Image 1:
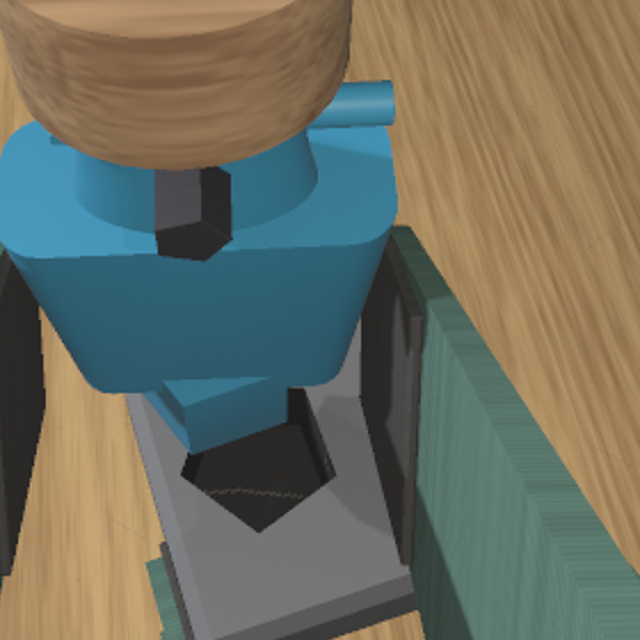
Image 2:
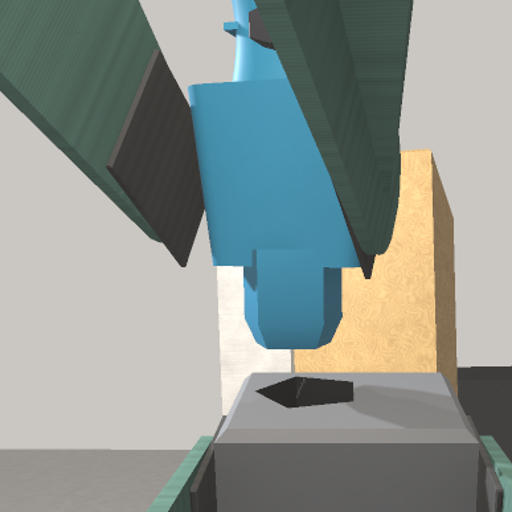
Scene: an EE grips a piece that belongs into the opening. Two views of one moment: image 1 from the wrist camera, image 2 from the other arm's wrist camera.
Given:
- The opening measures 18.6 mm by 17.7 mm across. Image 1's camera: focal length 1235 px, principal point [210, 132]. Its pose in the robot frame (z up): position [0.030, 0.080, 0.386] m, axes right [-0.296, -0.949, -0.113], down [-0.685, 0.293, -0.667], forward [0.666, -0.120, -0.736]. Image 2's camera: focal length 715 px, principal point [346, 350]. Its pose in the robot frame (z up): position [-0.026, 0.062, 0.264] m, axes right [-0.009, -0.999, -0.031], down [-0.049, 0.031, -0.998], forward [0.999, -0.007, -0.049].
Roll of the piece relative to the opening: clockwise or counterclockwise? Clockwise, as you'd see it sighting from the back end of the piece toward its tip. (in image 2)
clockwise

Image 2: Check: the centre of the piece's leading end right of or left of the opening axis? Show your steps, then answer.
Tip at [293, 344], opening at [309, 391]
Gap along the axis ≈ 7.2 mm
Pushed straight in, it lands at [293, 381]
Its miss has a component of 15.1 px left
Scale that way ≈ 5.49 px/mm
Offset = 15.1 / 5.49 = 2.8 mm
Final answer: left

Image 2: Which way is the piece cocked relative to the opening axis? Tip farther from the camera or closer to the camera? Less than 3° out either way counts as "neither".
closer

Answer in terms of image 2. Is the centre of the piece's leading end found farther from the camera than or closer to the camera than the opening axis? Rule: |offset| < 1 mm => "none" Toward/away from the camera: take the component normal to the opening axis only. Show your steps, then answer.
Image 2: tip at [293, 344], opening at [309, 391]
Image 1: tip at [218, 394], opening at [258, 450]
Let g be the gap along the axis, d the offset away from image 2's camera, and s the offset to the right in image 2
s ≈ -2.7 mm
In image 2 it looks 8.7 mm out along the axis: 0.95 g + 0.3 d = 8.7
In image 1 it looks 6.2 mm out along the axis: 0.29 g + 0.87 d + 0.39 s = 6.2
Solving: g = 7.3 mm, d = 5.9 mm
Final answer: farther
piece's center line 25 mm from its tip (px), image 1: [206, 289]
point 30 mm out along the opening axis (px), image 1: [260, 358]
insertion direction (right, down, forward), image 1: [0.02, 0.52, 0.85]
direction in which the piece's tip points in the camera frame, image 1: [0.05, 0.59, 0.80]
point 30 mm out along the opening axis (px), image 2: [306, 220]
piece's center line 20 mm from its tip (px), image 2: [291, 233]
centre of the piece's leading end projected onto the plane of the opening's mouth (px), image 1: [219, 414]

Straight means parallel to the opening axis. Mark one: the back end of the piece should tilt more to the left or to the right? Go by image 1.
right

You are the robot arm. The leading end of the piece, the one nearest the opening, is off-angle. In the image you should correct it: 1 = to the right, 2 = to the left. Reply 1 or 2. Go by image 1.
2
